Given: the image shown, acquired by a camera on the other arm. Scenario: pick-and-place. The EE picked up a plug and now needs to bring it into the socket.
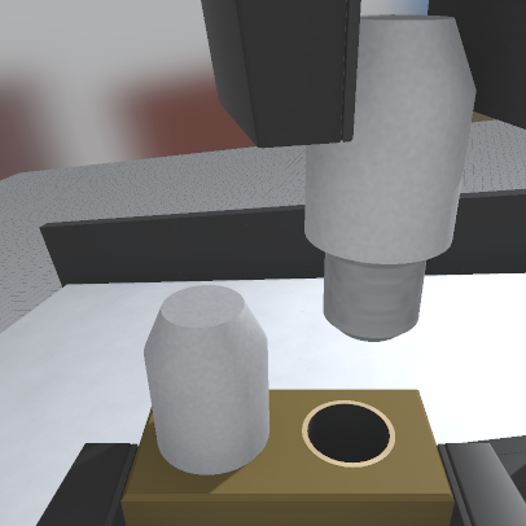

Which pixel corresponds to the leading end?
(369, 323)
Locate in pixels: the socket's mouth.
(348, 431)
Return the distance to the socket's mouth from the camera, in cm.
9.5 cm
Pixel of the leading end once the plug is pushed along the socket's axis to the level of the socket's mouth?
(358, 447)
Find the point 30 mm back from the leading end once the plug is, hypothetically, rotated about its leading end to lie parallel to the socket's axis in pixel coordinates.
(388, 102)
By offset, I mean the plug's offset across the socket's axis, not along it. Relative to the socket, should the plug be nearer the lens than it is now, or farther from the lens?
Farther
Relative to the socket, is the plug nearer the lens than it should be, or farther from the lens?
Nearer
